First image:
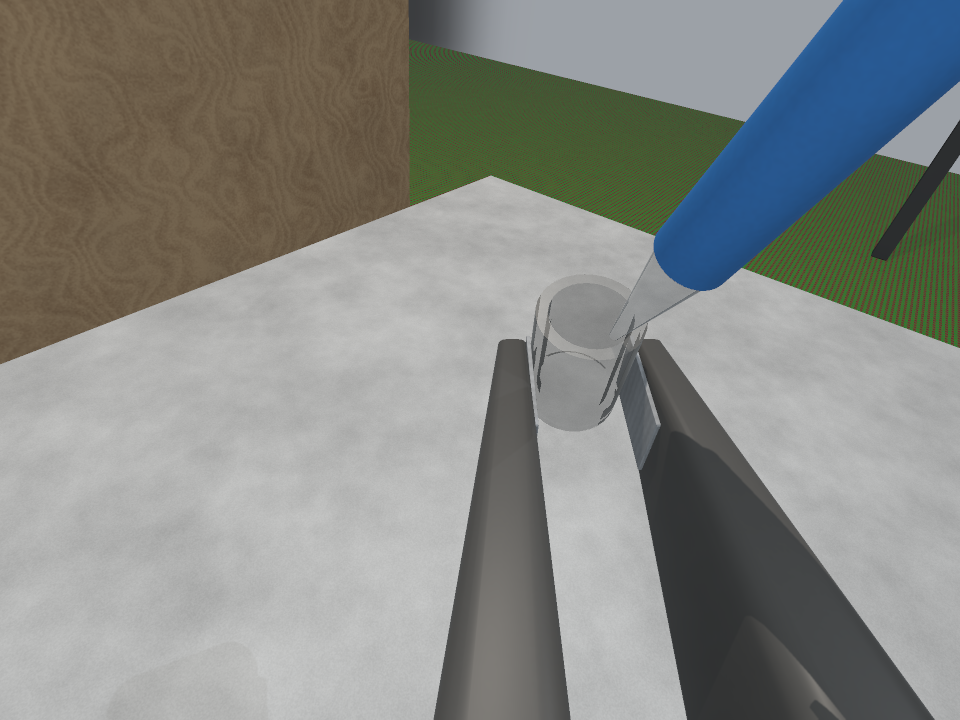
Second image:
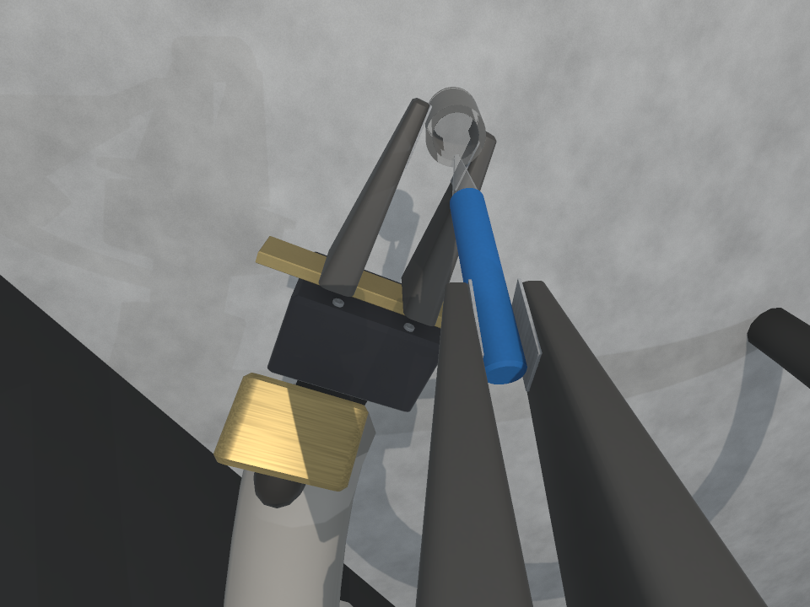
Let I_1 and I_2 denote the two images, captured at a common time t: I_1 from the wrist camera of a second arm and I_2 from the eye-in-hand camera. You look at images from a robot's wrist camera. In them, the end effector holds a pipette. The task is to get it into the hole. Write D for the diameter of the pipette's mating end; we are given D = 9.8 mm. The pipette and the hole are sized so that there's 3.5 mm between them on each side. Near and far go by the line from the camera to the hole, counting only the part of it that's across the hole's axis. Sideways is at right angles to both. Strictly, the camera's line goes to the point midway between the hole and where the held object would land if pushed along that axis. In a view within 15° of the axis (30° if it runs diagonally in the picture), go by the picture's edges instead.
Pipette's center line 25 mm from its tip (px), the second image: (466, 199)
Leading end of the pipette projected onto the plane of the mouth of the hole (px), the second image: (456, 155)

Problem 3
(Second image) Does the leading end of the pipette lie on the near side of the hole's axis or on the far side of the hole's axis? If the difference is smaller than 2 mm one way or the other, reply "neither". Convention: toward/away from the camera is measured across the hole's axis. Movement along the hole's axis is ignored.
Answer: Far side

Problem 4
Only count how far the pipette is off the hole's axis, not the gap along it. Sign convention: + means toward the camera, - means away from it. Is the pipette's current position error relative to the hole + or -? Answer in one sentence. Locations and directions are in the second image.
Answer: The error is -.
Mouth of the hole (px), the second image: (455, 137)
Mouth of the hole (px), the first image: (591, 314)
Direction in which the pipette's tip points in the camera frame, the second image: [-0.06, -0.80, 0.59]
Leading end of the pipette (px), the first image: (614, 335)

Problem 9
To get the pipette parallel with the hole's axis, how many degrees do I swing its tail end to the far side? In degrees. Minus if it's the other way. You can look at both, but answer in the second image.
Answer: -15

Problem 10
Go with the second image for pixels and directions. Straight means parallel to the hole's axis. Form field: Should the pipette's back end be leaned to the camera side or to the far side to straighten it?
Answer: The back end should be leaned 15° to the camera side.
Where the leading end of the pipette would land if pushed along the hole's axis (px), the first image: (613, 337)
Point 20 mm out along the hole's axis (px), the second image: (459, 156)
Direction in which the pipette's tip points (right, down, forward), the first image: [-0.18, 0.38, 0.91]
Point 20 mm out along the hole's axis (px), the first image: (613, 235)
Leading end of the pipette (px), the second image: (456, 156)

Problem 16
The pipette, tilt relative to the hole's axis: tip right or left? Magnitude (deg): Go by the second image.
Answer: Left, 1 deg

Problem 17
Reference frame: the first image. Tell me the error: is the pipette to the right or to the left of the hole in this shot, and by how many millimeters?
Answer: To the right, 5.3 millimeters

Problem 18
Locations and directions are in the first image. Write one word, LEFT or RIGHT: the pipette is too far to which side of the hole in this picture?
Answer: RIGHT
